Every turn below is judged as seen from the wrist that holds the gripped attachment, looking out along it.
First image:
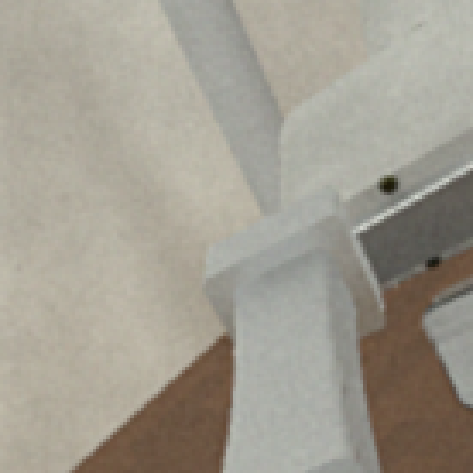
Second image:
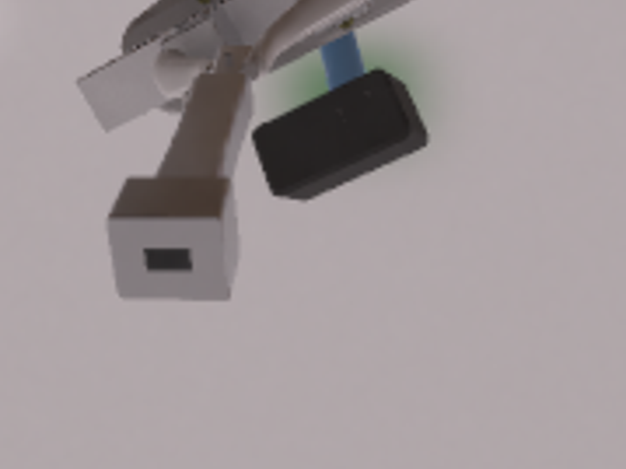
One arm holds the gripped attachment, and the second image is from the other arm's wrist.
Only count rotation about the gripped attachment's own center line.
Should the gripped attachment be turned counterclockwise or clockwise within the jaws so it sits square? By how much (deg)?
26° clockwise
